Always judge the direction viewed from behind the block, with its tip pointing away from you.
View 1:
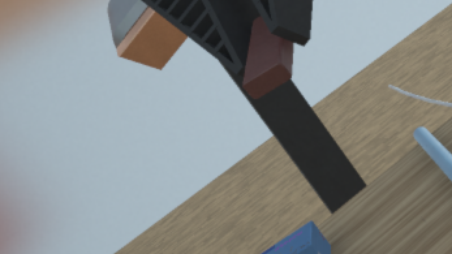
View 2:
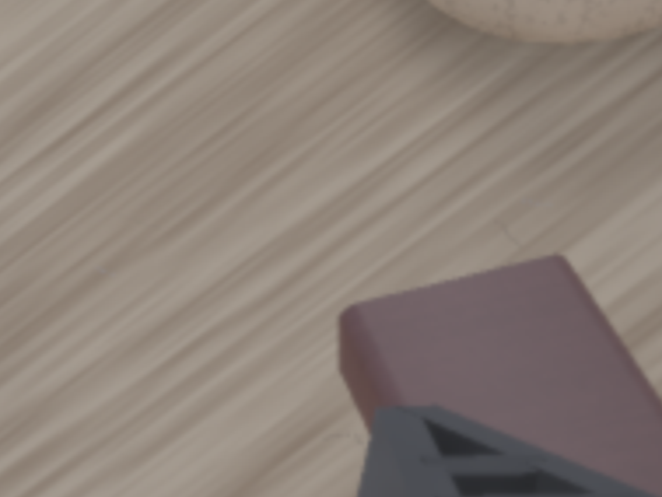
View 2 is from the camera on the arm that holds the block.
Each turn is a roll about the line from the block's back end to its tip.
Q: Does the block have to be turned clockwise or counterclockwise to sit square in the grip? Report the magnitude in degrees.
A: Clockwise, 18°
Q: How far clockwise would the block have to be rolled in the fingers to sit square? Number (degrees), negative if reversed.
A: 18
